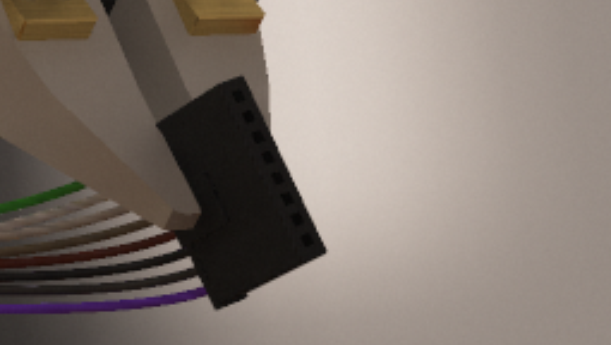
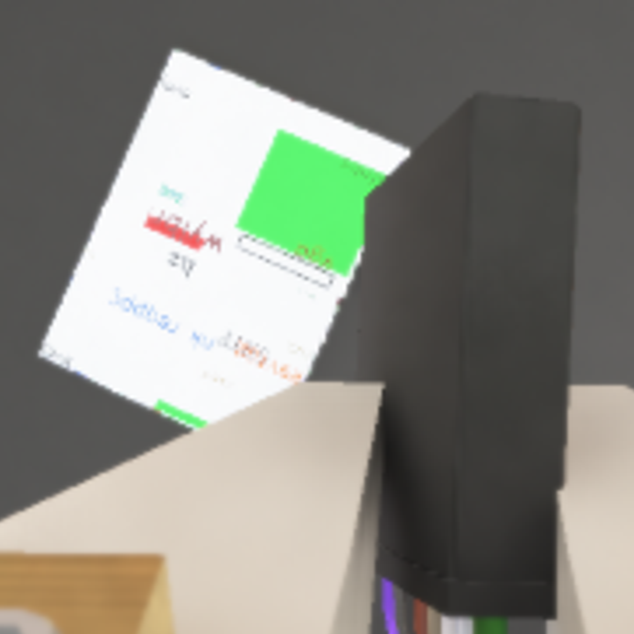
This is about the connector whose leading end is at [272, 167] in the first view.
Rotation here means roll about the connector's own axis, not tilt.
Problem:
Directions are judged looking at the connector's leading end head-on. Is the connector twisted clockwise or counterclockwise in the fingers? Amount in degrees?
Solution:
13.7° counterclockwise
